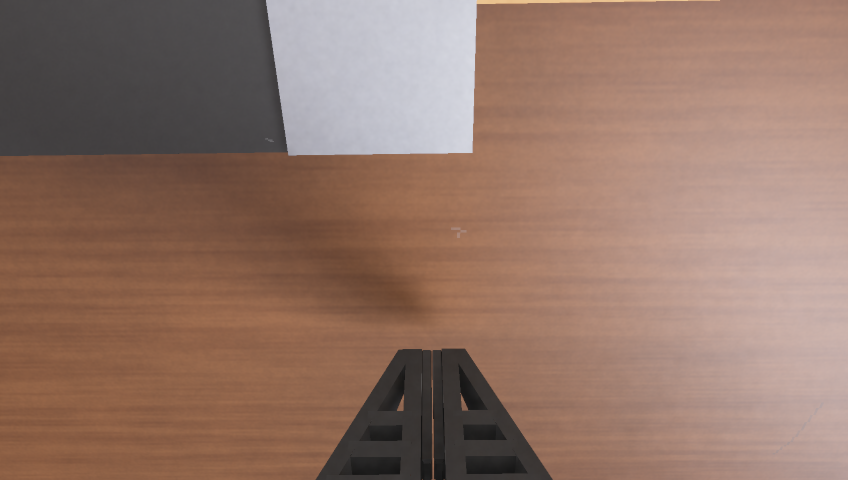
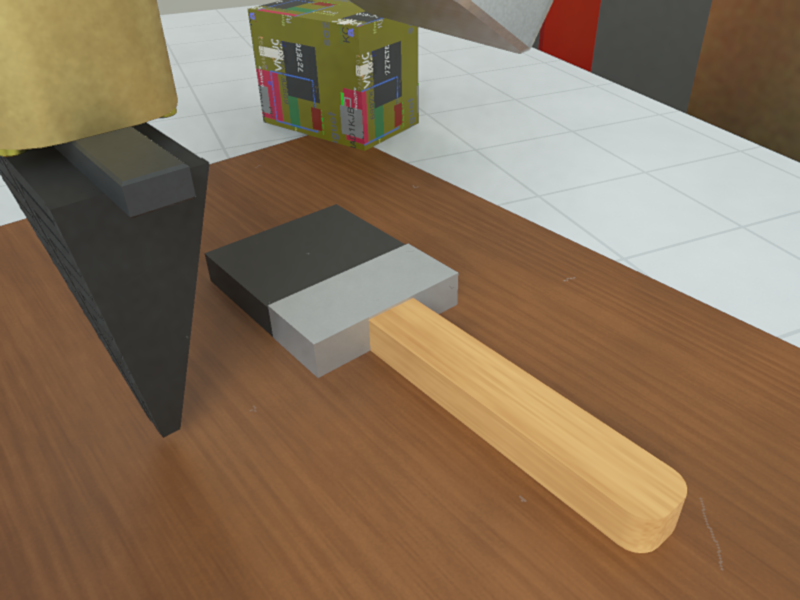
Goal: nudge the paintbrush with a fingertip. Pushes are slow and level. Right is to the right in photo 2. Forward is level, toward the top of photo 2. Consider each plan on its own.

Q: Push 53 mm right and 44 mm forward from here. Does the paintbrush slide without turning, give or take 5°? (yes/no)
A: yes

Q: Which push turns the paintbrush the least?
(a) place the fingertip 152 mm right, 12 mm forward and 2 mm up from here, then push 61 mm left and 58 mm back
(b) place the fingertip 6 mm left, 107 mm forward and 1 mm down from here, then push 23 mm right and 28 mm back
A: (b)

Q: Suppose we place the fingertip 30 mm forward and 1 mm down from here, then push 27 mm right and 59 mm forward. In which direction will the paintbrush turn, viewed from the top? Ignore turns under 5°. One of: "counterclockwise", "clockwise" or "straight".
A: clockwise

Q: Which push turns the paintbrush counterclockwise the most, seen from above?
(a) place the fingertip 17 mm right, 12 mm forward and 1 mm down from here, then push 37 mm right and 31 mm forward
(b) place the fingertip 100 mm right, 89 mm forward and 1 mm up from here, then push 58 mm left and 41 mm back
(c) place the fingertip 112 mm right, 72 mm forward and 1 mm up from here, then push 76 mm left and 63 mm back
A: (b)

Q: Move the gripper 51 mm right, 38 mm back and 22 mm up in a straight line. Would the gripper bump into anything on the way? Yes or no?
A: No

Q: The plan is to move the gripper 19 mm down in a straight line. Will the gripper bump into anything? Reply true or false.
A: true

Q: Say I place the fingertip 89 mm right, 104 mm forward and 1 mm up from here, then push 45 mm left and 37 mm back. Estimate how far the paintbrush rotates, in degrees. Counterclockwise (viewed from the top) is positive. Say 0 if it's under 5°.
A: 14

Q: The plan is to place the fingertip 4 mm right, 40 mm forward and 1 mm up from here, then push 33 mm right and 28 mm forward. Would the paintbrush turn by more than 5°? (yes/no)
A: yes

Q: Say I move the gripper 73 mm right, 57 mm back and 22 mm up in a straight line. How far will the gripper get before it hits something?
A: All the way
